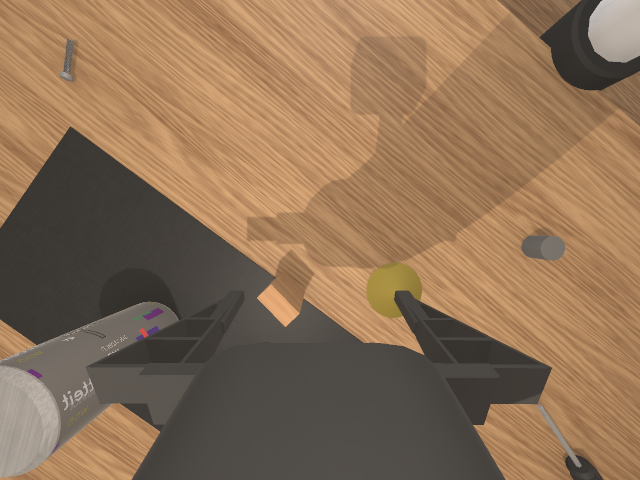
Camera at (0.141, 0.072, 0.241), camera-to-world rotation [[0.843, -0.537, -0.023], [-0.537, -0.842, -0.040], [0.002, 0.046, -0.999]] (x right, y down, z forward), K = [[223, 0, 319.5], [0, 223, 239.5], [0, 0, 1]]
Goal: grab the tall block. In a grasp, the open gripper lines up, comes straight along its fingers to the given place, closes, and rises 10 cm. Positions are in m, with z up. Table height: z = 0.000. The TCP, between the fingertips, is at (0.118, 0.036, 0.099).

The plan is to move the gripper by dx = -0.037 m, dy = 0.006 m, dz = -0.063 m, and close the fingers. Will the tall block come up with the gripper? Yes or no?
Yes

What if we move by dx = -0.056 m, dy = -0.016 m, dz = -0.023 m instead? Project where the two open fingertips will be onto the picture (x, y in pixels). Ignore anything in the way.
(203, 343) and (331, 343)

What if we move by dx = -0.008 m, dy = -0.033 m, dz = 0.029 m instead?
(248, 371) and (432, 371)

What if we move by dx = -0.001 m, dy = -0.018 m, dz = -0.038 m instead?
(270, 301) and (389, 301)
